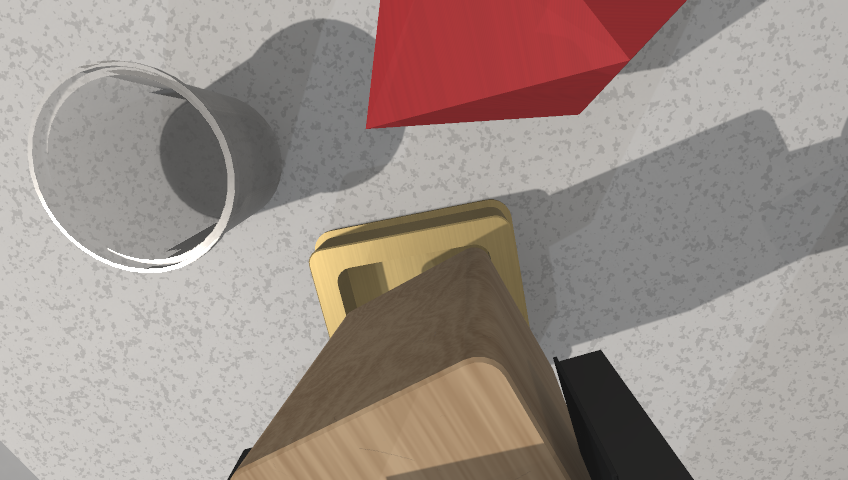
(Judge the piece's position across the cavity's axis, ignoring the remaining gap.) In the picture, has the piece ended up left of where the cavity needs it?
No
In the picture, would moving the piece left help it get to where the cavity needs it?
Yes
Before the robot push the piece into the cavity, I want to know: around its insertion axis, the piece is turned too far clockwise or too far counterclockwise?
Too far counterclockwise
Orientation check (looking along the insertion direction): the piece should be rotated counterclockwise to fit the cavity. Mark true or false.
False
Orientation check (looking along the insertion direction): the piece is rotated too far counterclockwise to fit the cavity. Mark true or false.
True
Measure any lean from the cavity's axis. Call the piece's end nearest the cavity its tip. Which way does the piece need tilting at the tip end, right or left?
Left
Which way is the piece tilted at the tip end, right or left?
Right
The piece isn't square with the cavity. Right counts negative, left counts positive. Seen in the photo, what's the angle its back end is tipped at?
3°
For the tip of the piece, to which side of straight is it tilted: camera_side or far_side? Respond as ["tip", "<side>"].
["tip", "far_side"]
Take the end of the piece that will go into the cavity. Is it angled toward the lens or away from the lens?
Away from the lens
